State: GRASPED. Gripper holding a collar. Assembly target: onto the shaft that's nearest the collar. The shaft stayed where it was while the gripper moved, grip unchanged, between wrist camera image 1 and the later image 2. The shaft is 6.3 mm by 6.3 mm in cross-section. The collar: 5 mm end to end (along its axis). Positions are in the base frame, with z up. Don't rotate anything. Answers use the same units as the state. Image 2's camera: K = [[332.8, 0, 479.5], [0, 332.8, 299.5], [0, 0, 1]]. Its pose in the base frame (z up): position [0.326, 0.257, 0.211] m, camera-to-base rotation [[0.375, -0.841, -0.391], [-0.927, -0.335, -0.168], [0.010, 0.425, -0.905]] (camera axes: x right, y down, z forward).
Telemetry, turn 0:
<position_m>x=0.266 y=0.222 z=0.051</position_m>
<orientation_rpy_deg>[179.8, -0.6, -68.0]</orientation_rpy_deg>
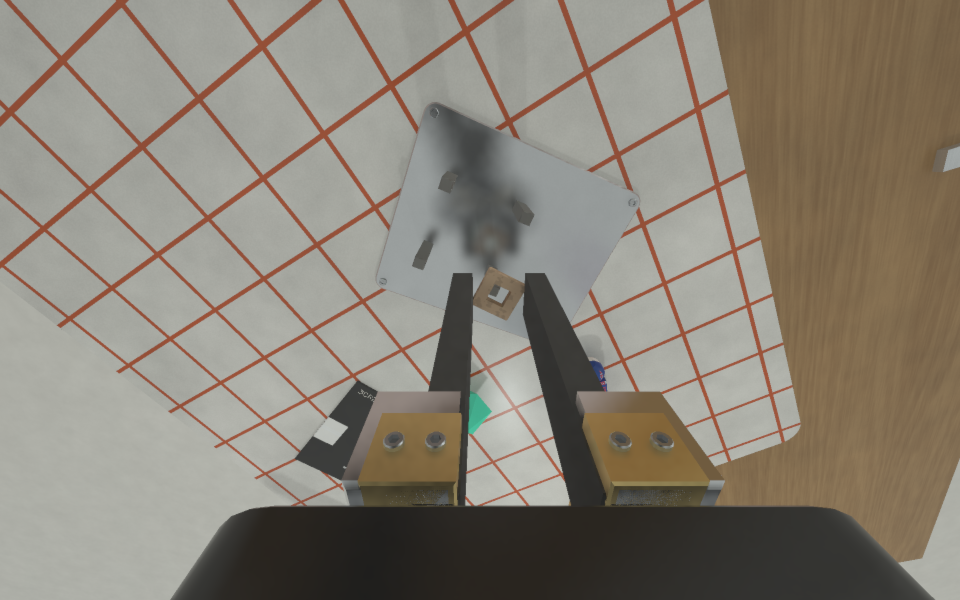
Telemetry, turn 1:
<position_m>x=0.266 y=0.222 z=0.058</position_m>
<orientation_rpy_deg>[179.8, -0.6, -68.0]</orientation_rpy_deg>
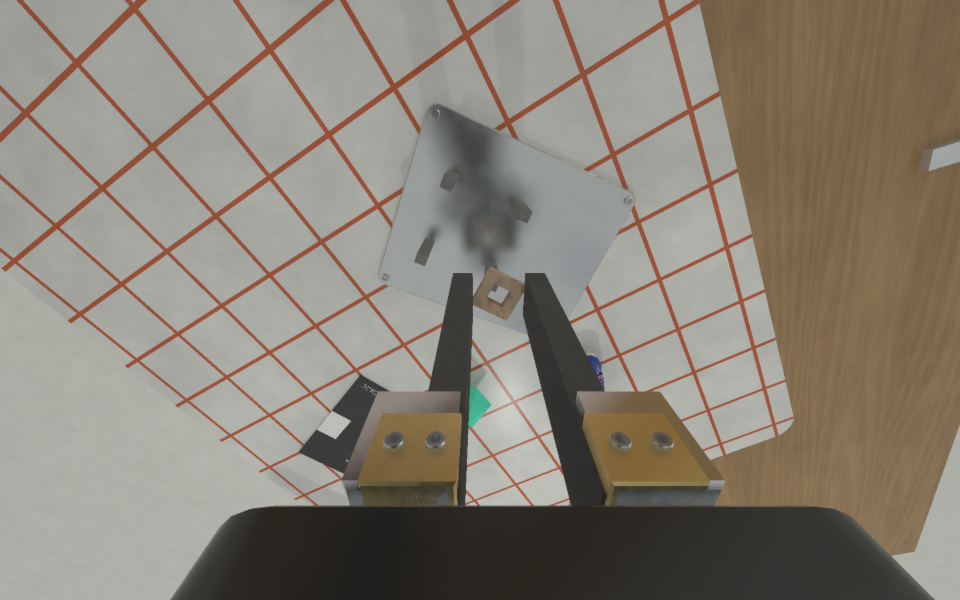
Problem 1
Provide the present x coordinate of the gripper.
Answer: 0.266
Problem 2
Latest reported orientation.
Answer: [179.8, -0.6, -68.0]
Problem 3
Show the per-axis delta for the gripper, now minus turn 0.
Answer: x=0.000 y=0.000 z=0.007
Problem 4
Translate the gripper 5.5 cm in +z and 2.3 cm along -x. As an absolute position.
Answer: x=0.243 y=0.222 z=0.113
